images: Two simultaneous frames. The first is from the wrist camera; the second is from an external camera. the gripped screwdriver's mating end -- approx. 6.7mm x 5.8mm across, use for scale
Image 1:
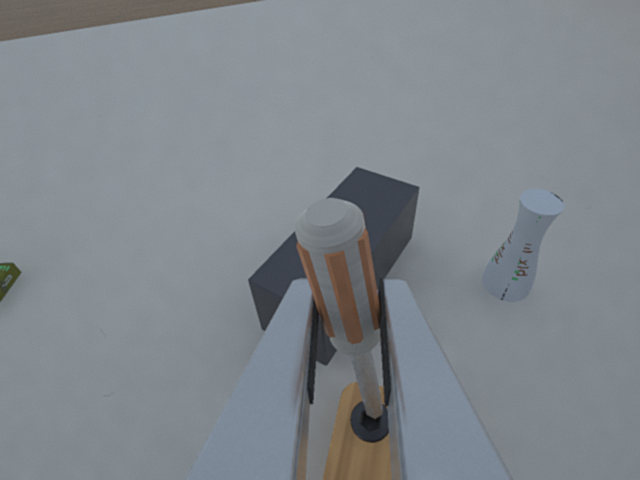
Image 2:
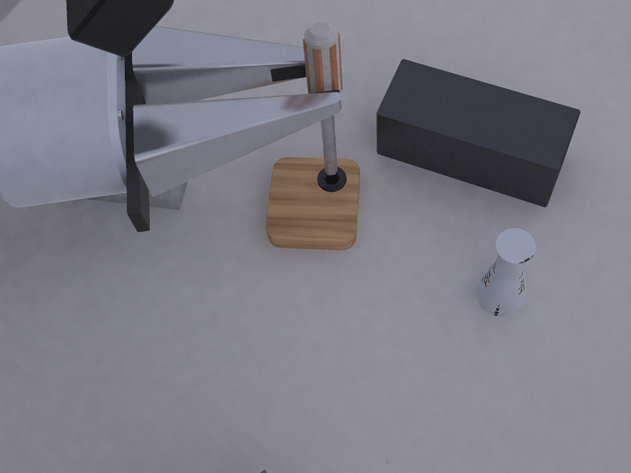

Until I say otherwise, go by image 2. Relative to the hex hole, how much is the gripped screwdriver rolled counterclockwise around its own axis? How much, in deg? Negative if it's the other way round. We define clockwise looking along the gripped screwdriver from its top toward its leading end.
11

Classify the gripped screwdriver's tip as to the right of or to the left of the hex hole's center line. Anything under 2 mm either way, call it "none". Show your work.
Leading end at (331, 171), hex hole at (331, 178)
Gap along the axis ≈ 8.9 mm
Pushed straight in, it lands at (332, 179)
Its miss has a component of 0.3 px right
Scale that way ≈ 1.84 px/mm
Offset = 0.3 / 1.84 = 0.2 mm
Answer: none

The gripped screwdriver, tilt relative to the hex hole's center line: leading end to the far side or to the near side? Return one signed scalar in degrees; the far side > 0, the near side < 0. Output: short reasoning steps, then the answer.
Leading end at (331, 171)
50 mm back along its center line: (326, 105)
If it were straight, that would be at (325, 117)
The difference has a component of 12.7 px to the far side
At about 1.71 px/mm, that's 12.7 / 1.71 = 7.4 mm
Its top leans asin(7.4 / 50) = 9° that way, so its leading end points to the near side
Answer: -9

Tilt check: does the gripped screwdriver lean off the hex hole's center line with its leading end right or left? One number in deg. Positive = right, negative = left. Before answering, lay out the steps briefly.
Leading end at (331, 171)
50 mm back along its center line: (326, 105)
If it were straight, that would be at (325, 117)
The difference has a component of 1.9 px right
At about 2.07 px/mm, that's 1.9 / 2.07 = 0.9 mm
Its top leans asin(0.9 / 50) = 1° that way, so its leading end points left
Answer: -1

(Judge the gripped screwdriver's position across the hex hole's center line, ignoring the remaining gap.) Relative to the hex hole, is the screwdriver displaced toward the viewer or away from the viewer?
Toward the viewer

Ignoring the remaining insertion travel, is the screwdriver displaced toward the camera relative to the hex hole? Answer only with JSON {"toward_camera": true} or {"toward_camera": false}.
{"toward_camera": true}

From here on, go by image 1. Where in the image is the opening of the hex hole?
(370, 419)

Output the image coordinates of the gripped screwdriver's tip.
(374, 409)

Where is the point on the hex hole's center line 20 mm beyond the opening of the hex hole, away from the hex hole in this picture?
(373, 397)

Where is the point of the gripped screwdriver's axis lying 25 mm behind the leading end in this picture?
(366, 377)

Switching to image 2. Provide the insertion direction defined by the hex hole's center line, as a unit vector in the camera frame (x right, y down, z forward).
[0.07, 0.45, 0.89]

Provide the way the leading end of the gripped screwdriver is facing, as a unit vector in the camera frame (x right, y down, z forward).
[0.06, 0.58, 0.81]

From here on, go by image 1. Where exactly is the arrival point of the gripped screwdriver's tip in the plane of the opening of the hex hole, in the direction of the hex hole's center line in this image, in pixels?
(373, 419)
